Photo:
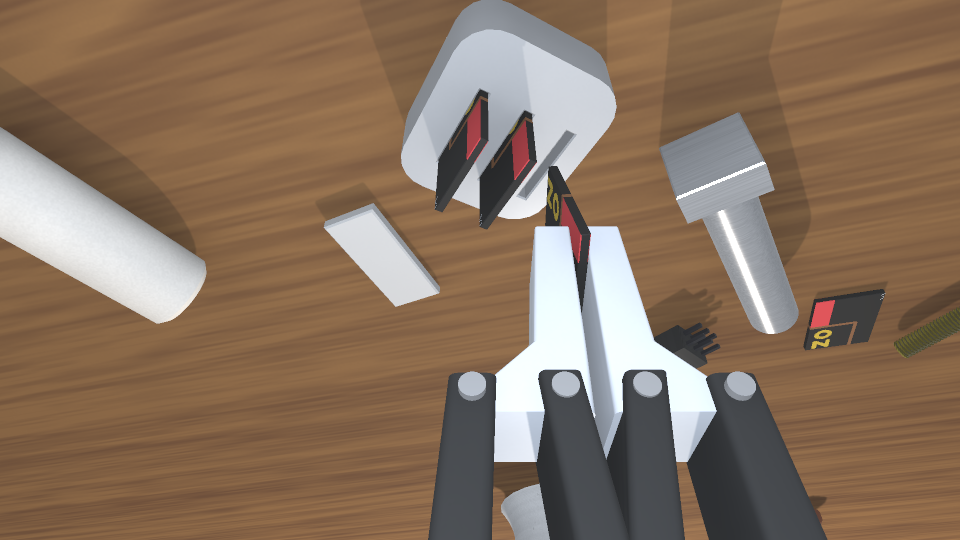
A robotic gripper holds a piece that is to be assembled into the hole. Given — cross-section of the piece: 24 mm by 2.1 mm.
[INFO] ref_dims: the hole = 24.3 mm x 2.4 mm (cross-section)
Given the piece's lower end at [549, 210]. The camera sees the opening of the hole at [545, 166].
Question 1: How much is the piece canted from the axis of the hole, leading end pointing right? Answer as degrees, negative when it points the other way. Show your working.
Leading end at [549, 210]
30 mm back along its center line: [578, 278]
If it were straight, that would be at [560, 302]
The difference has a component of 20.2 px right
At about 4.74 px/mm, that's 20.2 / 4.74 = 4.3 mm
Its back end leans asin(4.3 / 30) = 8° that way, so its leading end points left
So: -8
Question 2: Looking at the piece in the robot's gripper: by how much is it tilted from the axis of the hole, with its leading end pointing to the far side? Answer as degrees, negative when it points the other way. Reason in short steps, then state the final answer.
If it were straight, the piece would be seen about 42° from end-on
It's seen about 31° from end-on
Its back end leans 42 - 31 = 11° to the near side, so its leading end points to the far side
So: 11
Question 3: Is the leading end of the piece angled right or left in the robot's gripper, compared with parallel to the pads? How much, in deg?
6 degrees left
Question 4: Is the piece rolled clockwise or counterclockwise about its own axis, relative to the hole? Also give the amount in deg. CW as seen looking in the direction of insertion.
28 degrees counterclockwise
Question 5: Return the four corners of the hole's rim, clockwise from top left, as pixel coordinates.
[566, 131], [574, 135], [525, 199], [518, 195]
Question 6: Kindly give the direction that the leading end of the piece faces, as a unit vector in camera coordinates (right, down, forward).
[-0.10, -0.56, 0.82]
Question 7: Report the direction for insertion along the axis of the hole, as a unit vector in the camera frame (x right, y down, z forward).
[0.00, -0.74, 0.68]
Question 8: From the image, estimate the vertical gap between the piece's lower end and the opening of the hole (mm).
17.2
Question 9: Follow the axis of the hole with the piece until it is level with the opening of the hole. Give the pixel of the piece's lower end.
[544, 167]
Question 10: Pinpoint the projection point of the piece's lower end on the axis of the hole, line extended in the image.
[550, 209]
